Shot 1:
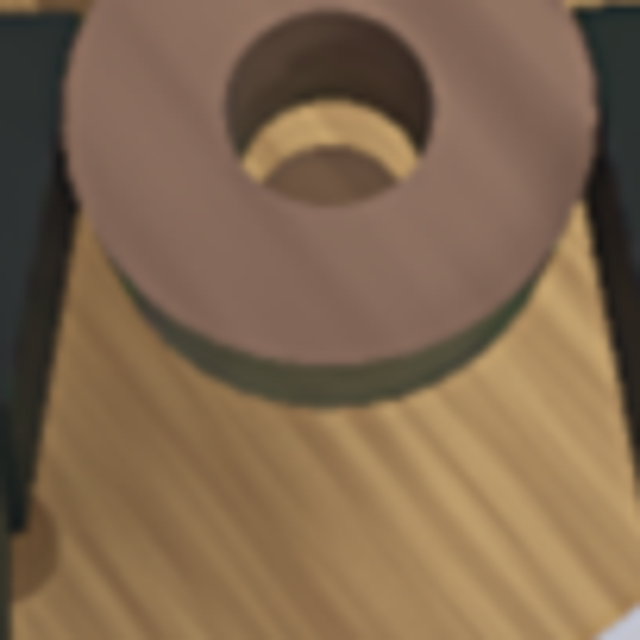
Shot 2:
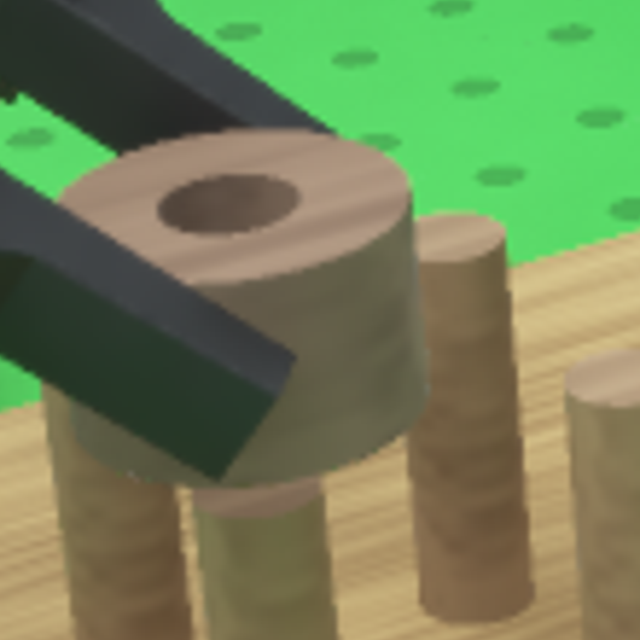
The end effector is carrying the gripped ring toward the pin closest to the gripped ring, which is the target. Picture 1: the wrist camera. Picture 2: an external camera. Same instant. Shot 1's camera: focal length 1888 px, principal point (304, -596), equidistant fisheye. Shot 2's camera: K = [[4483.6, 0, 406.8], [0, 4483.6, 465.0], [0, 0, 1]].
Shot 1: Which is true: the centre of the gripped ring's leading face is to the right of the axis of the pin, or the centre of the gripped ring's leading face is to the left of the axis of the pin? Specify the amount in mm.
0.0 mm
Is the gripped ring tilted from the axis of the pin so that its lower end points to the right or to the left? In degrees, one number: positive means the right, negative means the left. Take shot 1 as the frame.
0
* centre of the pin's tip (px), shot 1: (330, 219)
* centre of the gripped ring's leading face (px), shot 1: (330, 188)
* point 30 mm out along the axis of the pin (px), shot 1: (329, 107)
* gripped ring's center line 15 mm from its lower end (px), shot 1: (329, 131)
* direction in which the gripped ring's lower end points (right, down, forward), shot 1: [0.02, 0.62, 0.78]
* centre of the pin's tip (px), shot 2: (256, 487)
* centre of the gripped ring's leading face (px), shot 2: (250, 405)
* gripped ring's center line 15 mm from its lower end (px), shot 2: (234, 259)
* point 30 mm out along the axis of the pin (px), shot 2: (224, 195)
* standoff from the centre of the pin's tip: 8.6 mm
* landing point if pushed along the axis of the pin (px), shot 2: (259, 487)
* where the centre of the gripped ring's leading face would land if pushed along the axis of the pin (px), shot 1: (331, 216)
